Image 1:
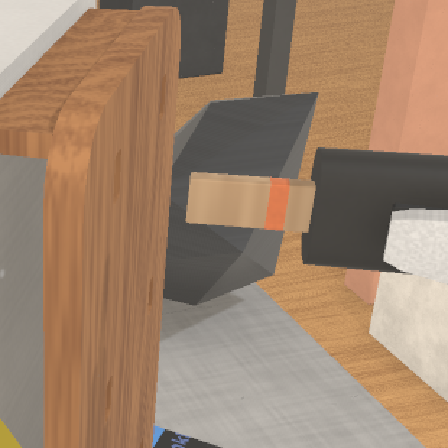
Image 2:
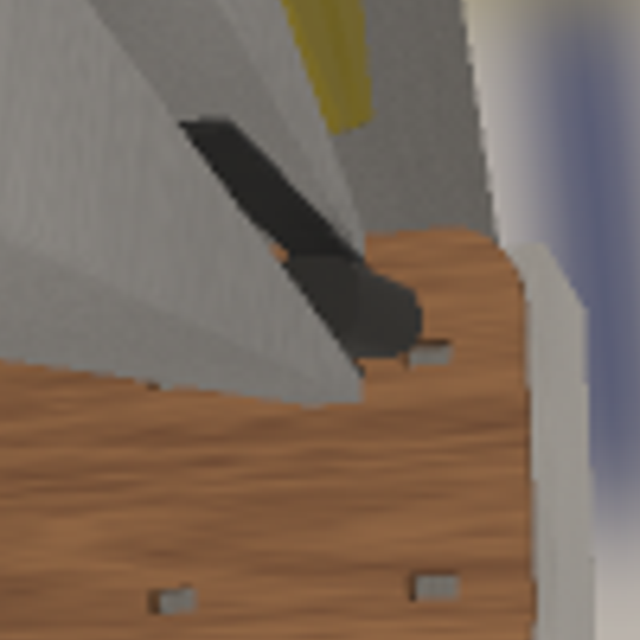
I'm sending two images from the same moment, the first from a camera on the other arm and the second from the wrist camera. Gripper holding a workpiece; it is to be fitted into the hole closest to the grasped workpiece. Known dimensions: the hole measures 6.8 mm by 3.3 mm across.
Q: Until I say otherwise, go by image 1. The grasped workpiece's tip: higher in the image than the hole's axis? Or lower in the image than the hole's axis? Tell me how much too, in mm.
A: lower, 2 mm

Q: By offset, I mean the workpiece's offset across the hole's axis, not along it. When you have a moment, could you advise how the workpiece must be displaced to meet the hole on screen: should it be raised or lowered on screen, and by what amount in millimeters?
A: Raised, 2 mm

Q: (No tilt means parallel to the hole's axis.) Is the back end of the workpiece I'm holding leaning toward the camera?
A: No.

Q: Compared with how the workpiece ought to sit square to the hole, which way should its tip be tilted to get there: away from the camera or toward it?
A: Away from the camera
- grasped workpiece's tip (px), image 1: (188, 197)
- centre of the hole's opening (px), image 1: (117, 176)
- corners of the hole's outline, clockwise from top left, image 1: (121, 146), (119, 195), (113, 206), (115, 156)
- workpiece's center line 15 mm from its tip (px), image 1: (319, 207)
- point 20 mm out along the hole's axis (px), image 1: (286, 195)
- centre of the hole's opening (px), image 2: (425, 352)
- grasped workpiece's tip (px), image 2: (396, 333)
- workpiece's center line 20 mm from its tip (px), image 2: (346, 316)
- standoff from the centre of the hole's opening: 9 mm
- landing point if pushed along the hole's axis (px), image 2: (414, 349)
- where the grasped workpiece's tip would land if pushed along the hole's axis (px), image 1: (115, 189)

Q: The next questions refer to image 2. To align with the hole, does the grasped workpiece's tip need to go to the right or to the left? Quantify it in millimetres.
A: right, 1 mm

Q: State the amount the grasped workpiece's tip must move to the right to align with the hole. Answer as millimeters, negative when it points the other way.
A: 1

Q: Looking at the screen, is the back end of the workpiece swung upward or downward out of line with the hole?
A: downward

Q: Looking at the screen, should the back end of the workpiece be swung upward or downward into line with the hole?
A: upward
